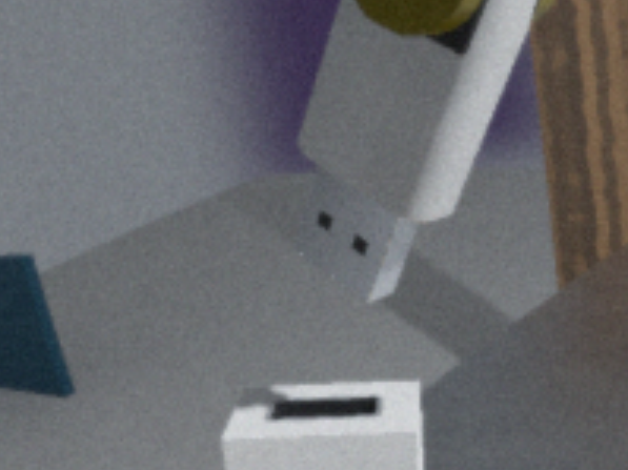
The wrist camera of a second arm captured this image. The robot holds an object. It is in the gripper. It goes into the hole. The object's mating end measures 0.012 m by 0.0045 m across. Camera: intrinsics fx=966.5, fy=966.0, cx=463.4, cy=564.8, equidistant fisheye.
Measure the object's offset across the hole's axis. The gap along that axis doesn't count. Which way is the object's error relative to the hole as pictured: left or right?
Right

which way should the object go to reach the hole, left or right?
left

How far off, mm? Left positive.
-3 mm

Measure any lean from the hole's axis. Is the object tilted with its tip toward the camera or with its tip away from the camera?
It's tilted 17° with its tip away from the camera.

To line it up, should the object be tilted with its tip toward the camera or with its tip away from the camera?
Tilt it 17° with its tip toward the camera.

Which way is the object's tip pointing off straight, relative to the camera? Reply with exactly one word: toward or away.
away

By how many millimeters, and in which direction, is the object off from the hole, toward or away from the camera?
2 mm toward the camera

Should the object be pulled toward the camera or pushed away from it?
pushed

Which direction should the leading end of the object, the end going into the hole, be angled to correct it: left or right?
right

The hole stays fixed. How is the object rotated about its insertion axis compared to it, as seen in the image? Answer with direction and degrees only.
clockwise 36 degrees
